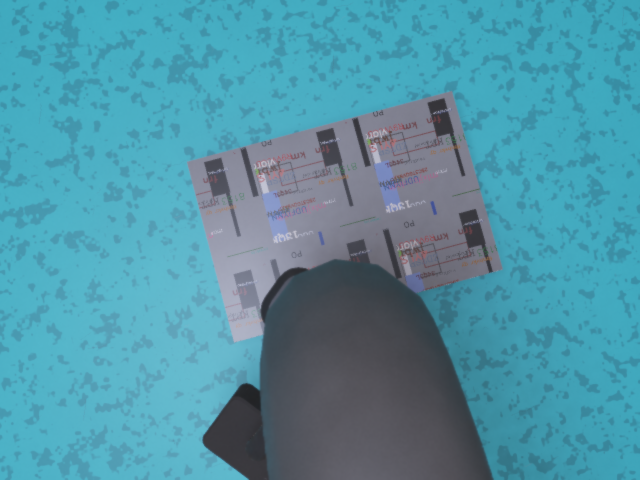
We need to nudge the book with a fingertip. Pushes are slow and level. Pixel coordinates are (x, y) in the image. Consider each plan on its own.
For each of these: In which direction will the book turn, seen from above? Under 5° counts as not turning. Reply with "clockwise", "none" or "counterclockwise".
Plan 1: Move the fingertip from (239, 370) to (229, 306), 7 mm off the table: clockwise
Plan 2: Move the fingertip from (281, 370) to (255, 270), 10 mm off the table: clockwise
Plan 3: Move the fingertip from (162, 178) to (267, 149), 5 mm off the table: clockwise
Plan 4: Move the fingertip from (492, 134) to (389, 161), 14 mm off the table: counterclockwise
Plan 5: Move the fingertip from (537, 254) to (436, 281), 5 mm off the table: clockwise
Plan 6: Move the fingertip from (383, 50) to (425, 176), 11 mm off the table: clockwise
